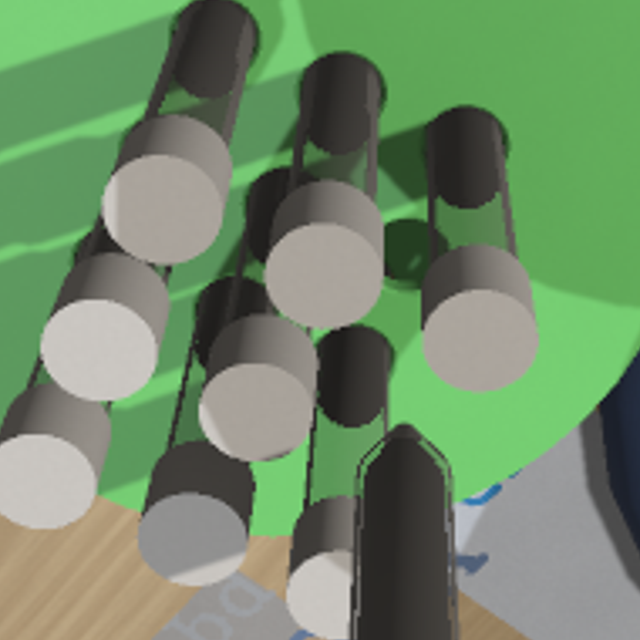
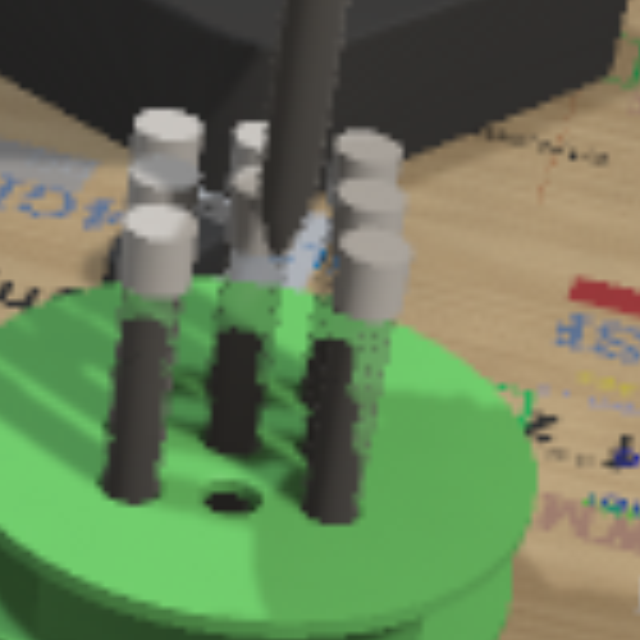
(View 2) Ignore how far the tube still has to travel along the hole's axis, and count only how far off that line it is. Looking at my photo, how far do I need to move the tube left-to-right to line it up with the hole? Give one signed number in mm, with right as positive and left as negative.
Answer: -1 mm

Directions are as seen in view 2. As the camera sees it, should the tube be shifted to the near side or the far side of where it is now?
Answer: the near side
